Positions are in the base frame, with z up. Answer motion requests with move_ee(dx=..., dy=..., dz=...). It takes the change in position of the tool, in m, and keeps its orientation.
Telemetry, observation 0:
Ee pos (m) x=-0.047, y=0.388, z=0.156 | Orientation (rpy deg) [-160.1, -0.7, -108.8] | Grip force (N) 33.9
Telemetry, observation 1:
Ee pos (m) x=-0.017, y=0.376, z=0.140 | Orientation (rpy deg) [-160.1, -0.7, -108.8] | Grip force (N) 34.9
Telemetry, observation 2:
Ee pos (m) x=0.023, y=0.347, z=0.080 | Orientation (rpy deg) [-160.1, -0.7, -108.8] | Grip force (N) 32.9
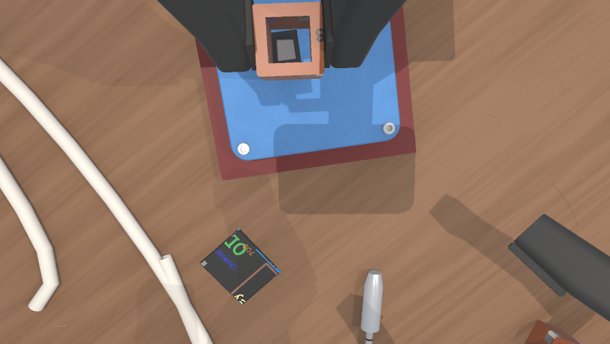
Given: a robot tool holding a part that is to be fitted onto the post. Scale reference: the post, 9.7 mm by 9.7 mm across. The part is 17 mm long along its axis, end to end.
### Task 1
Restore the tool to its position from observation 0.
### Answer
move_ee(dx=-0.070, dy=0.041, dz=0.076)
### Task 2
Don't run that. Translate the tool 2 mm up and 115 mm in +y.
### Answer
move_ee(dx=0.000, dy=0.115, dz=0.002)
